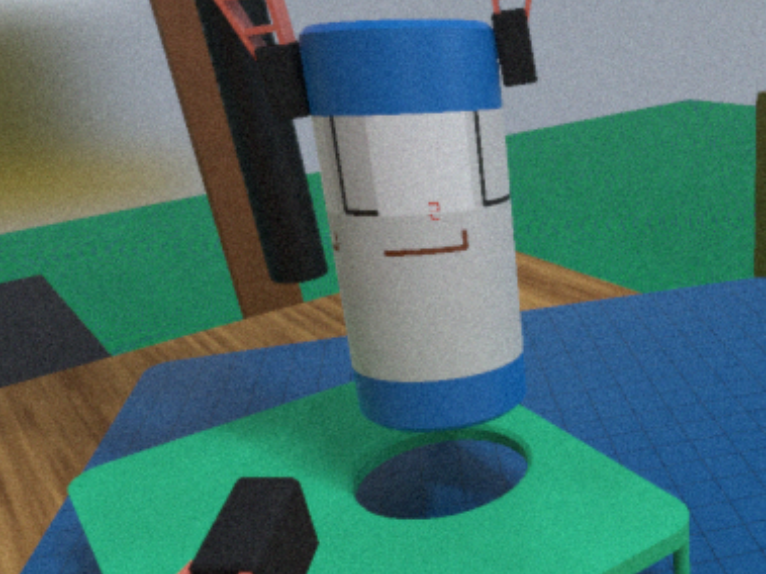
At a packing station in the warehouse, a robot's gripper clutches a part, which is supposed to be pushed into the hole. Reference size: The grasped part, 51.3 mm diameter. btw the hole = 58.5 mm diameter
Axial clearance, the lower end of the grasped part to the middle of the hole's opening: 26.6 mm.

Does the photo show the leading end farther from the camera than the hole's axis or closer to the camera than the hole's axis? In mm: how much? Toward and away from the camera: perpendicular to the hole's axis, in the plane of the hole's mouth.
Closer, 8 mm
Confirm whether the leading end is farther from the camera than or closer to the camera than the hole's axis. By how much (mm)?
Closer, 8 mm
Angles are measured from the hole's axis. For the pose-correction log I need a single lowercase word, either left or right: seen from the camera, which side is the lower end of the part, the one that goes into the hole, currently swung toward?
left
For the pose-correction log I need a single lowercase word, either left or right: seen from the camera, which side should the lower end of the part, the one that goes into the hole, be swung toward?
right
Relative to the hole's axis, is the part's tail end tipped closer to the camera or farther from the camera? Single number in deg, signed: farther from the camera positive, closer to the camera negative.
6
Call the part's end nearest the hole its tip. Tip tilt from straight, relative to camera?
6° toward the camera.
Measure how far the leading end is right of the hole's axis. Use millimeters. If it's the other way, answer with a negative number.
5
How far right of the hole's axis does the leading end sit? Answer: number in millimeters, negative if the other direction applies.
5
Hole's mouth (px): (440, 466)
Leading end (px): (445, 403)
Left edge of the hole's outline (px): (351, 483)
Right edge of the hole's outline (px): (526, 450)
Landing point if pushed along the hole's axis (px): (458, 474)
